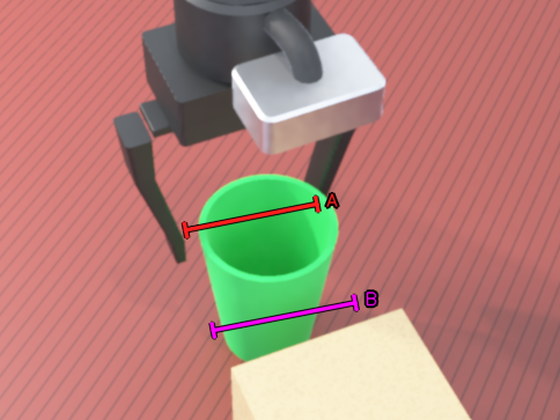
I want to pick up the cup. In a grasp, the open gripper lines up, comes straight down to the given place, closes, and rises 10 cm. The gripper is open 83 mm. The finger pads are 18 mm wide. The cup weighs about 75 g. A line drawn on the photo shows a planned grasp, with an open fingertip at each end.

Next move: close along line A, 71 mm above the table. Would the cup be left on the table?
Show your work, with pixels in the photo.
Open fingertips: (185, 230) and (316, 204)
Way in: clear.
The fingers overlap it by 33 mm from their tips.
They meet a corner or a slope.
That's too steep for friction to hold.
Answer: Yes.
